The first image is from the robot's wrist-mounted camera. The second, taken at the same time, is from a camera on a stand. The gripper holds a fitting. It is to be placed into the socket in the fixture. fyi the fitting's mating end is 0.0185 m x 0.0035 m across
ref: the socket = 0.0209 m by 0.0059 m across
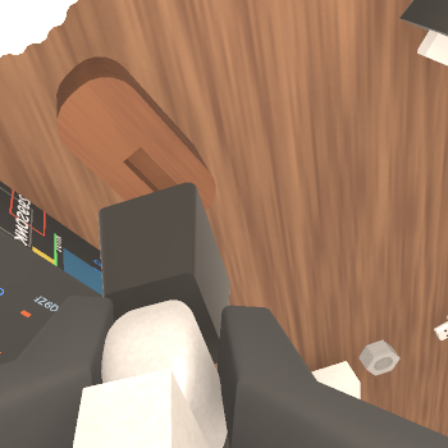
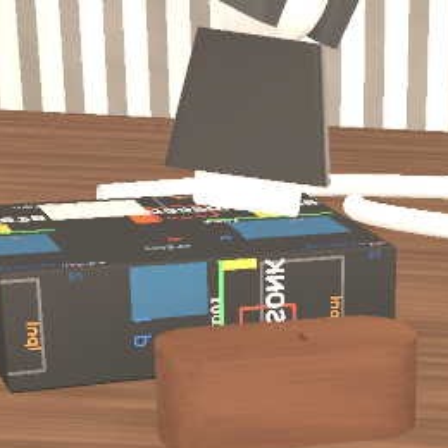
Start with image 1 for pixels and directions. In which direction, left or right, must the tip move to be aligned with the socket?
Right
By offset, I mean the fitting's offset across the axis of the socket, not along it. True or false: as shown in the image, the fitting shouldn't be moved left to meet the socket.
True
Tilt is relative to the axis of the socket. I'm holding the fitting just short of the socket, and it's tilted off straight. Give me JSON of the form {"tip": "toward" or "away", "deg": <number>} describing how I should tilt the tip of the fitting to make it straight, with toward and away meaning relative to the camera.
{"tip": "toward", "deg": 5}
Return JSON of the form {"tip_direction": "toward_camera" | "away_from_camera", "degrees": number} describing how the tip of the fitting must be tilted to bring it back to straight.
{"tip_direction": "toward_camera", "degrees": 5}
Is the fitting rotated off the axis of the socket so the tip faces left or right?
Right
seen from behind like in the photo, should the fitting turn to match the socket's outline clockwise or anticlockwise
anticlockwise
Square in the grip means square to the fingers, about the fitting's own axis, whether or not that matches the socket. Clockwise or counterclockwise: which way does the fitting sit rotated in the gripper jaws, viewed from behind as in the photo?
Counterclockwise
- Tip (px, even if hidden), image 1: x=166, y=235
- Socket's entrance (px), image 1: x=158, y=180
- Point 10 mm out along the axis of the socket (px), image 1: x=165, y=199
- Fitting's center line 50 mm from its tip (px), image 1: x=167, y=438
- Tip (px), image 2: x=246, y=209
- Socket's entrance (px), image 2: x=248, y=339
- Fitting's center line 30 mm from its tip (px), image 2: x=262, y=34
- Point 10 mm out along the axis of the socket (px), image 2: x=247, y=285
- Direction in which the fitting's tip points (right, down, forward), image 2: [-0.13, 0.96, 0.23]
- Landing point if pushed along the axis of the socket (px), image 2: x=248, y=335
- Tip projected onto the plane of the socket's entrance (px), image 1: x=149, y=185
